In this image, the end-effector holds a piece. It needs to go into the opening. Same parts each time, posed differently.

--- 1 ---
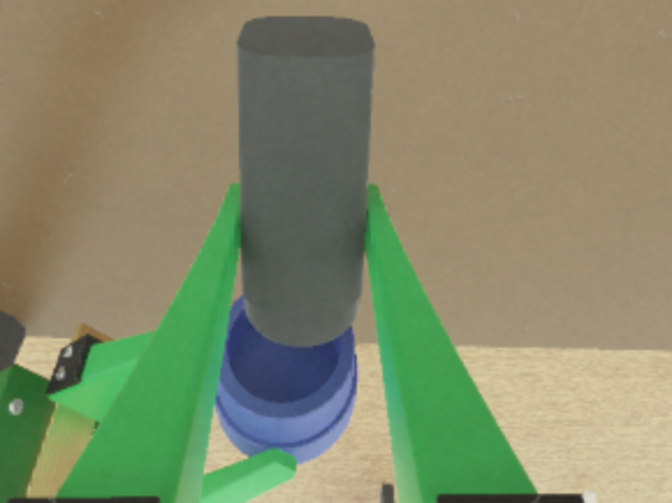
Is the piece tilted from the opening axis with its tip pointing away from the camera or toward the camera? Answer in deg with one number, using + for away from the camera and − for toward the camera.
-18

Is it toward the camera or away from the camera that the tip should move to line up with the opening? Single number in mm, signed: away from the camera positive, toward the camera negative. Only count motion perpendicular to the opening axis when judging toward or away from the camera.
-3.5

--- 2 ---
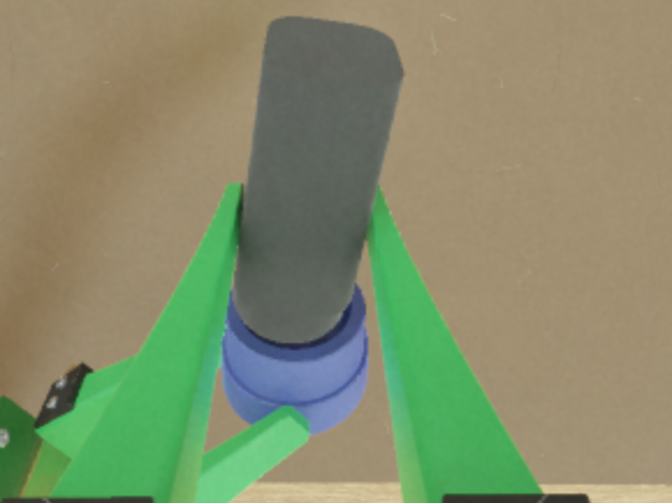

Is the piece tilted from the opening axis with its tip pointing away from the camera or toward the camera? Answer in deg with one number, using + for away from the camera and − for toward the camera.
3

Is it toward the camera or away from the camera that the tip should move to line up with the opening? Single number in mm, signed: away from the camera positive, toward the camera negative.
1.5

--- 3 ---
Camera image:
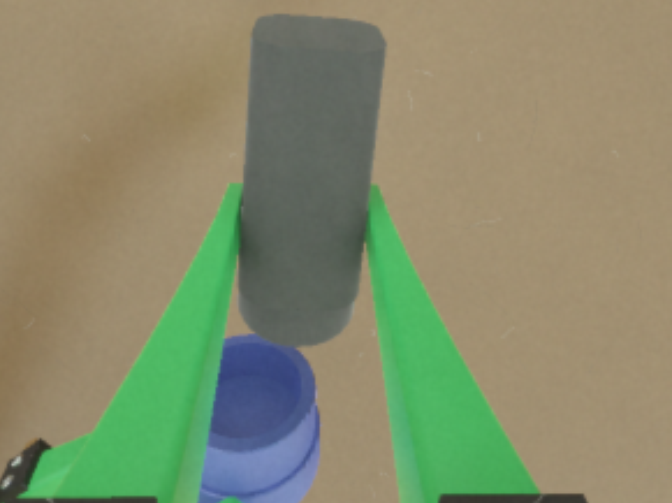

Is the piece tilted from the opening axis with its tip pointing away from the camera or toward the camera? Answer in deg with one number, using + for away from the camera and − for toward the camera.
-2

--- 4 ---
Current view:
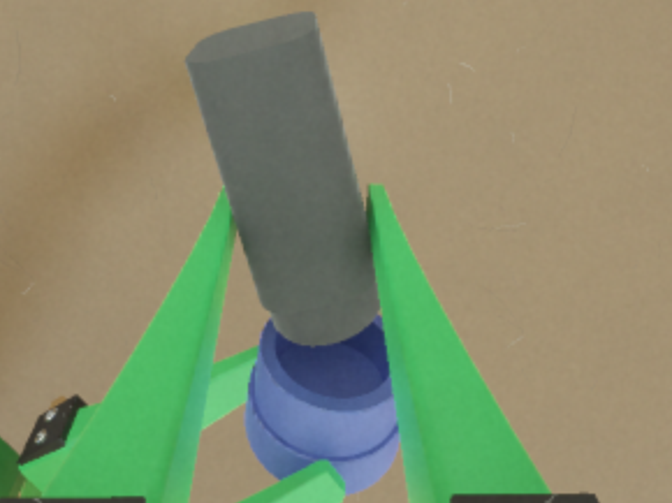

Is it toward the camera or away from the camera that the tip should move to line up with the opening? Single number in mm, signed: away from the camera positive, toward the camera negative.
-5.1

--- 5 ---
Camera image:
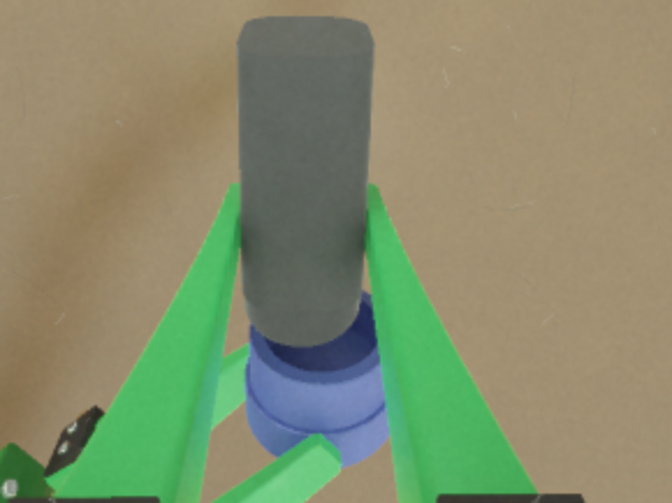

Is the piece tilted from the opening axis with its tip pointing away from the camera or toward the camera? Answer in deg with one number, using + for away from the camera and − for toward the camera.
2

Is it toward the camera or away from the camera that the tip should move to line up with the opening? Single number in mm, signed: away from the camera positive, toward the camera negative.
-1.9
